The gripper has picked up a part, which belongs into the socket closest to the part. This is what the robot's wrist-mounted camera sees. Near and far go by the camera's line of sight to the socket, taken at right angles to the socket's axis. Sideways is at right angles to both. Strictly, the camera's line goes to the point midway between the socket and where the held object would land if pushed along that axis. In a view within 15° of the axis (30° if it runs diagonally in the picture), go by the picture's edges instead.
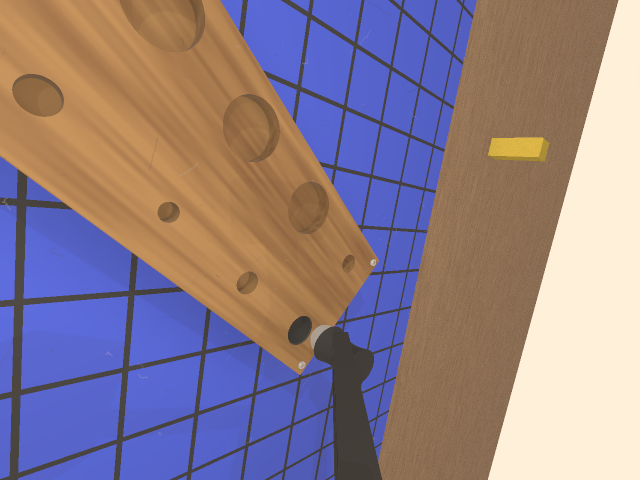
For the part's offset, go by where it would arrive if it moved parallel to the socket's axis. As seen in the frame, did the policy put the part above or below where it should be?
Above
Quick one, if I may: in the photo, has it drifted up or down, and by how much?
Up, 3.7 mm
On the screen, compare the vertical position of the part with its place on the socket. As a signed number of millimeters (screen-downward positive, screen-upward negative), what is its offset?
-3.7 mm
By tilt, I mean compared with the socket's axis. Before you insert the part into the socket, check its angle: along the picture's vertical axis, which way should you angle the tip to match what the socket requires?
Down
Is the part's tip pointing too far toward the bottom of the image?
No
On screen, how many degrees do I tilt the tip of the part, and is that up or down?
5.5°, down
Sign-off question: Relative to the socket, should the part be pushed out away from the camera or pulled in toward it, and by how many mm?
In toward the camera, 4.0 mm
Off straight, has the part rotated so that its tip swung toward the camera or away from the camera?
Away from the camera
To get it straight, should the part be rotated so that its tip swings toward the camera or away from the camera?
Toward the camera
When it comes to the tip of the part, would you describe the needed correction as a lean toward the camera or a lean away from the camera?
Toward
